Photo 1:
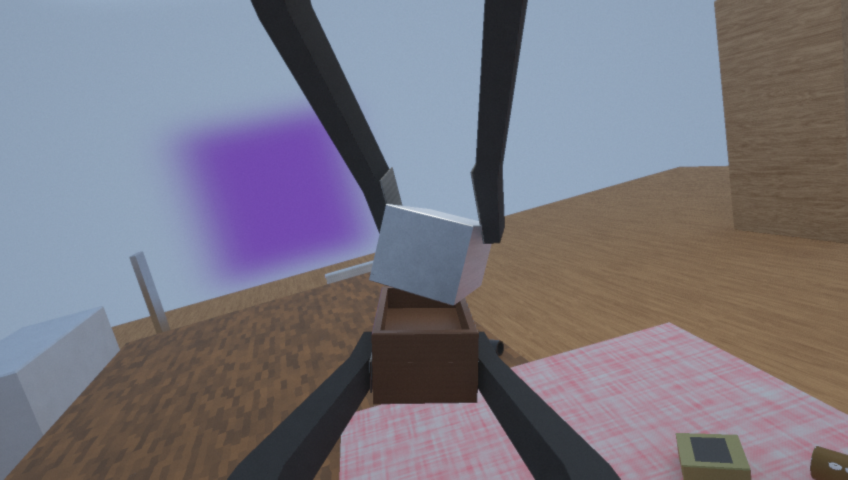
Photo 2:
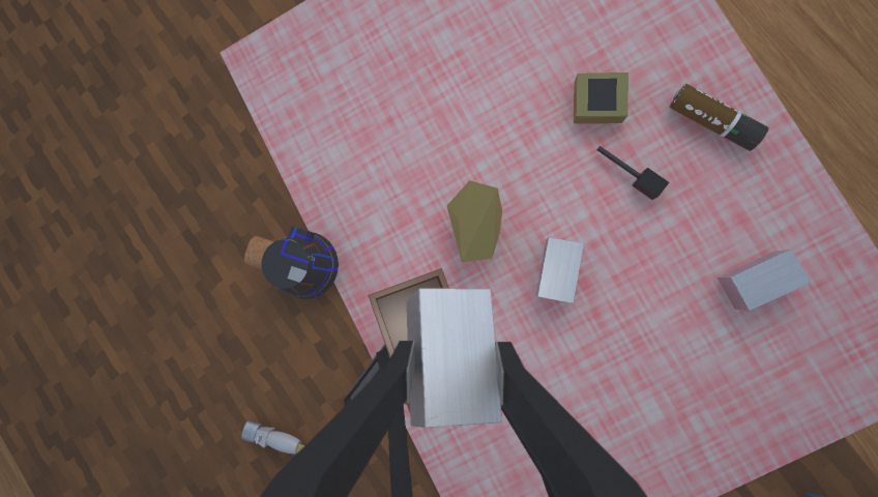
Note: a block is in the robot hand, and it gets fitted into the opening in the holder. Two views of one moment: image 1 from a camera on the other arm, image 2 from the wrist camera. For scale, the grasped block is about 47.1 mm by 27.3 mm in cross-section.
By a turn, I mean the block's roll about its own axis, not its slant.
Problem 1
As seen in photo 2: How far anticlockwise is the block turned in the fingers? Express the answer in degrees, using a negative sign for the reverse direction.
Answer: 4
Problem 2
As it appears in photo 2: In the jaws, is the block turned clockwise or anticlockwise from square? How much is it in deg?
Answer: 4° anticlockwise
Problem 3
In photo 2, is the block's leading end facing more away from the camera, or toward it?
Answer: away
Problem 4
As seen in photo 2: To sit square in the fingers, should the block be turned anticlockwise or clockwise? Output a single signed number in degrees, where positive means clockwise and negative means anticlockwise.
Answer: 4
